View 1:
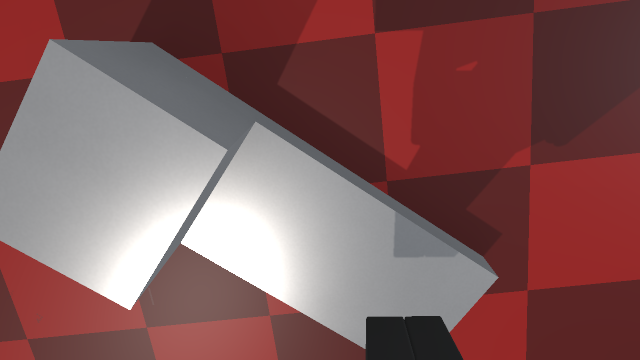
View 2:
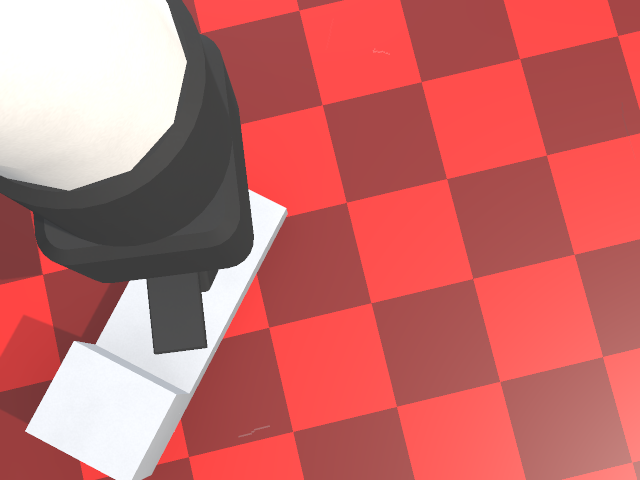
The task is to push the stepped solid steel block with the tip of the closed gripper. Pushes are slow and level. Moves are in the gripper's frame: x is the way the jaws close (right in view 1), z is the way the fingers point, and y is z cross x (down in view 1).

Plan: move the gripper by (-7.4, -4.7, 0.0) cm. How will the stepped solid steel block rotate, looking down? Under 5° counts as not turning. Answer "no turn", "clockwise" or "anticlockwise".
no turn

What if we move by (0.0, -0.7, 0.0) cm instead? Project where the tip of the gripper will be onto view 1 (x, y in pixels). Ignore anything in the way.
(403, 320)
